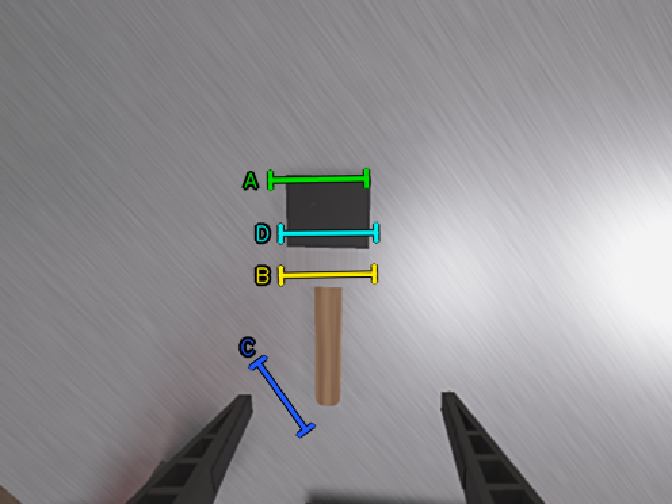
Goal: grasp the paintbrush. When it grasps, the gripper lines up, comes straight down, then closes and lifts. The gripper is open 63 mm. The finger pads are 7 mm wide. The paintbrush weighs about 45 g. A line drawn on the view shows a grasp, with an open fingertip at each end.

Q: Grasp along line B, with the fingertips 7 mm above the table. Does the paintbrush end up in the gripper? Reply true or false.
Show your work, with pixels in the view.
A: Open fingertips: (281, 275) and (374, 273)
Way in: clear.
The fingers overlap it by 6 mm from their tips.
Width at the pads: 53 mm
Once gripped, the pads press on it head-on.
Weight: about 45 g
Center of mass: (328, 273), 1 mm horizontally from the middle of where it's gripped
The pads can hold that.
Answer: true
